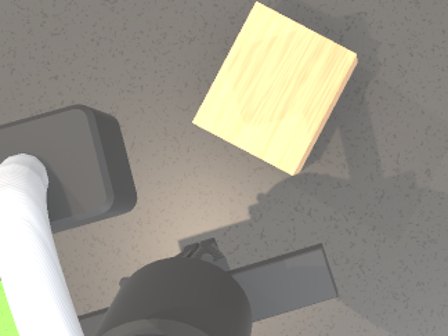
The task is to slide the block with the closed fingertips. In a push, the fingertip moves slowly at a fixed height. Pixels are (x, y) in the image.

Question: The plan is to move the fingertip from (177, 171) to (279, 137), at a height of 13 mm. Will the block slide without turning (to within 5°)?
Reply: No
